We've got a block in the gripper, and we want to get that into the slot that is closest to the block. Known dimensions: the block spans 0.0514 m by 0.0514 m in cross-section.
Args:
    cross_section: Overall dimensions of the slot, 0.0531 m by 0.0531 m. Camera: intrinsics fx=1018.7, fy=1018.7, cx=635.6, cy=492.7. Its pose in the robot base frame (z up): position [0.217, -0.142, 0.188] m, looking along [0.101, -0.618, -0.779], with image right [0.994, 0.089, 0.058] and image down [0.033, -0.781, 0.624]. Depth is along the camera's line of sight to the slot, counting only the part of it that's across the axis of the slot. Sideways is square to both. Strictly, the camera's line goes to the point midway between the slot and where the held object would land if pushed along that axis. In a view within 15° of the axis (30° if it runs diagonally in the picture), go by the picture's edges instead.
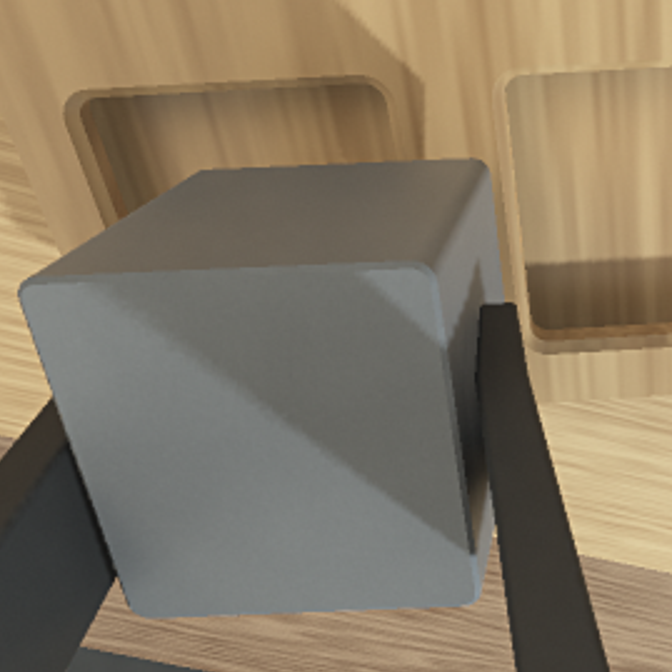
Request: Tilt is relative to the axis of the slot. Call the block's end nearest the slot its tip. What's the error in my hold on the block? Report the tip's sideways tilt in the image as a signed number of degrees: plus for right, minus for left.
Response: 7°
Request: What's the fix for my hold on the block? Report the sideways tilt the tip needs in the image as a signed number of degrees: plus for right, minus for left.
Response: -7°
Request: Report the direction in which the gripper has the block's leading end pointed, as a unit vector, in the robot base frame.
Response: [0.06, -0.15, -0.99]
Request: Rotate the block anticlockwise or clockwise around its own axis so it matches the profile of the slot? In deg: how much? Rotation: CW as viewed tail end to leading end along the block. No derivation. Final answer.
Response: 0°
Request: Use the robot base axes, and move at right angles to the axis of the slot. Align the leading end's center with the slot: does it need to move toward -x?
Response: yes
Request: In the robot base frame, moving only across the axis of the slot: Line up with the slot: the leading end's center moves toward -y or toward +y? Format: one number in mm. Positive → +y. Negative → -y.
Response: 6.0
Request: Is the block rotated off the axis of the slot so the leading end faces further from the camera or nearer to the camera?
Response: further
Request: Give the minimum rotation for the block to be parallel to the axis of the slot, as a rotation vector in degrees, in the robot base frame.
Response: [8, 3, 0]
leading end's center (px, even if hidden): (365, 307)
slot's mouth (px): (266, 239)
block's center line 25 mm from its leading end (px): (331, 359)
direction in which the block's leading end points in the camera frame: [-0.01, -0.50, 0.87]
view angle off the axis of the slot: 29°
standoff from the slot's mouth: 13.2 mm
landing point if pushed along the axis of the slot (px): (375, 274)
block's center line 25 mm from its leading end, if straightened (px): (342, 380)
